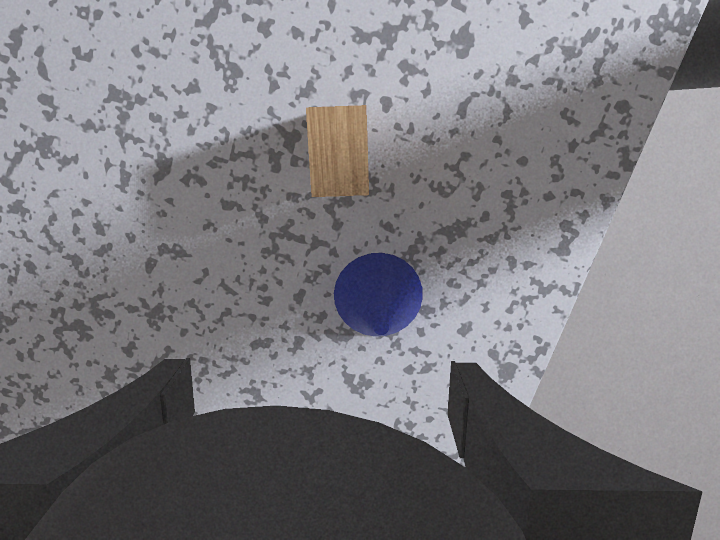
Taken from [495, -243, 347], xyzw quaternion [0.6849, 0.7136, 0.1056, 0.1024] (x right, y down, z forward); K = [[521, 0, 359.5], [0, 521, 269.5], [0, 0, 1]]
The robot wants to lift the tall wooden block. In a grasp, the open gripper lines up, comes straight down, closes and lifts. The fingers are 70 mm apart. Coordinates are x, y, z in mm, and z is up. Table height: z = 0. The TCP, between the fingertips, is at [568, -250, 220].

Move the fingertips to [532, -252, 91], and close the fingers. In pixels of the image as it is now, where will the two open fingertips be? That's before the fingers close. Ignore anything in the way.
[267, 188] and [410, 189]

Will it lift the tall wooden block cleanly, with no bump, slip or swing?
Yes.
